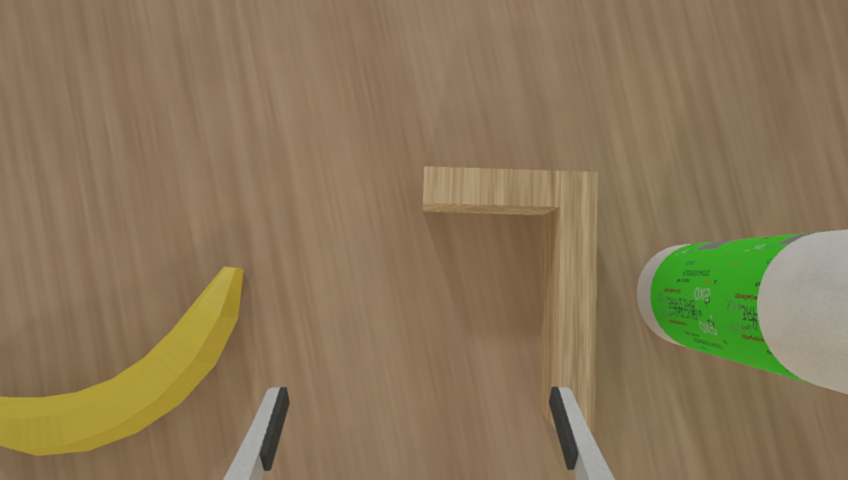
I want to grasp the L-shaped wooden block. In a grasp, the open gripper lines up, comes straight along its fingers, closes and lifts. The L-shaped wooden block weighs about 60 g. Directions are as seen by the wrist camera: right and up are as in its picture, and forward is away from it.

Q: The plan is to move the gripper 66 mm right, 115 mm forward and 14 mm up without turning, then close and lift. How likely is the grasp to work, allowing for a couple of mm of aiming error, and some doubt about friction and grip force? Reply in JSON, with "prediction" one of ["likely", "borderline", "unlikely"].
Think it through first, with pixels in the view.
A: Open fingertips: (493, 290) and (626, 290)
Their height above the table: 18 mm
Way in: clear.
The fingers overlap it by 21 mm from their tips.
Width at the pads: 16 mm
Once gripped, the pads press on it head-on.
Weight: about 60 g
Center of mass: (538, 260)
The pads can hold that.
Answer: {"prediction": "likely"}
